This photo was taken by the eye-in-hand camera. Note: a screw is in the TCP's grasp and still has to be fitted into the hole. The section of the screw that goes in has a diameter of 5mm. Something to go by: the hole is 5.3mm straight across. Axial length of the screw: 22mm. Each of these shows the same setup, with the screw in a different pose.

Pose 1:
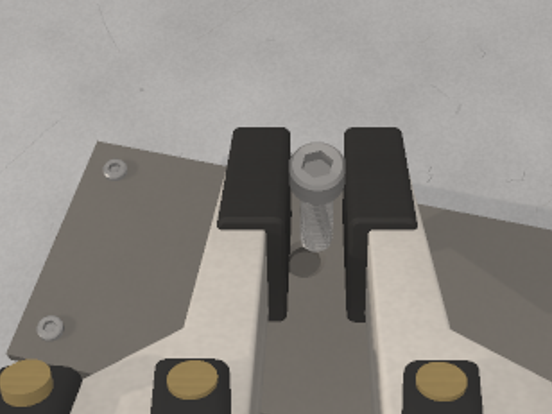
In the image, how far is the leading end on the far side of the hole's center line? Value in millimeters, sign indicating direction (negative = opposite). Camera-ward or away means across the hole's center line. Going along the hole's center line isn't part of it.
-1.5

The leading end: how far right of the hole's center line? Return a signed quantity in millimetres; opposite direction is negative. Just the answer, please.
+1.9

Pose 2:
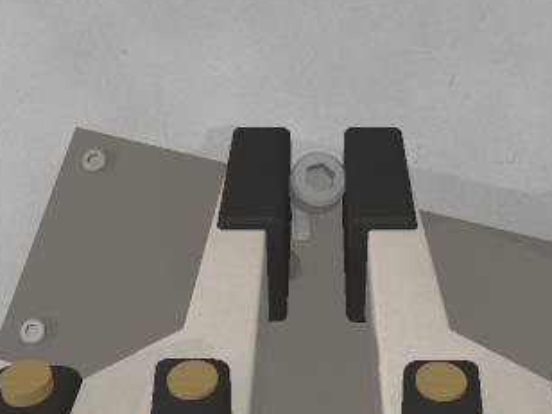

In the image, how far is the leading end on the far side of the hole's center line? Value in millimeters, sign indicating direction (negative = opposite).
+3.1

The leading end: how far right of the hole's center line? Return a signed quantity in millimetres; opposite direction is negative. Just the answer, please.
+3.1
